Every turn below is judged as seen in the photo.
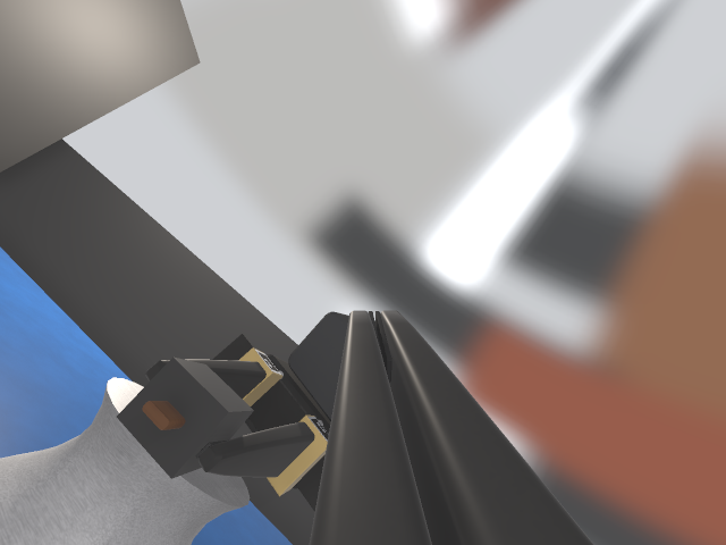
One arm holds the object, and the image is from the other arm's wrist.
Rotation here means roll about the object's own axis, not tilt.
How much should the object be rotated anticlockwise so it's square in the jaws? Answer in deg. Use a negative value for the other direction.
-8
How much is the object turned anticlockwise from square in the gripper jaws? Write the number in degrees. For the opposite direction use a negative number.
8
